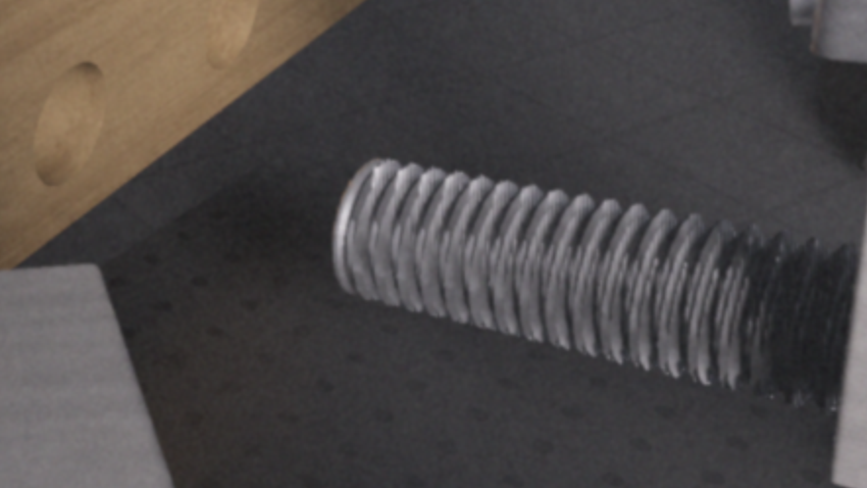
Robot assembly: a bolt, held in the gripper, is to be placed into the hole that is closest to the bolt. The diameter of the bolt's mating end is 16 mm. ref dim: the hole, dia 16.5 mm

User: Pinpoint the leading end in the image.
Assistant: (363, 226)
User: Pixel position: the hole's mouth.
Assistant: (71, 124)
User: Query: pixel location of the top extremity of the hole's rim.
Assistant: (92, 62)
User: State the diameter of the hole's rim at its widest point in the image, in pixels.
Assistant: 130
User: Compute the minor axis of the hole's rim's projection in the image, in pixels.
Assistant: 61
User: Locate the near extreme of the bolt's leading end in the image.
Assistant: (335, 217)
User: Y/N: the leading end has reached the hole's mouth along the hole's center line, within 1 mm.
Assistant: No
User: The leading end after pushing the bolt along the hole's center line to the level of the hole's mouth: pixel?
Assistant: (70, 124)
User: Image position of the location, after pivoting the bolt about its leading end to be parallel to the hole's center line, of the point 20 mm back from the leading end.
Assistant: (546, 289)
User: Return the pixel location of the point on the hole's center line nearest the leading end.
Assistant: (364, 226)
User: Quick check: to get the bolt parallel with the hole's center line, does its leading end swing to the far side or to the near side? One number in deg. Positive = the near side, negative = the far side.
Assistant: +9
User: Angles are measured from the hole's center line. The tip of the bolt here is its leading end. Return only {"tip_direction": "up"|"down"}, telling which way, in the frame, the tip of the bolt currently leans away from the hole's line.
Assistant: {"tip_direction": "down"}
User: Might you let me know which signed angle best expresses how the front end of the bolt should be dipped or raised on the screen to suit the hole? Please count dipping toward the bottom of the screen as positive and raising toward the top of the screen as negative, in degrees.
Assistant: -7°
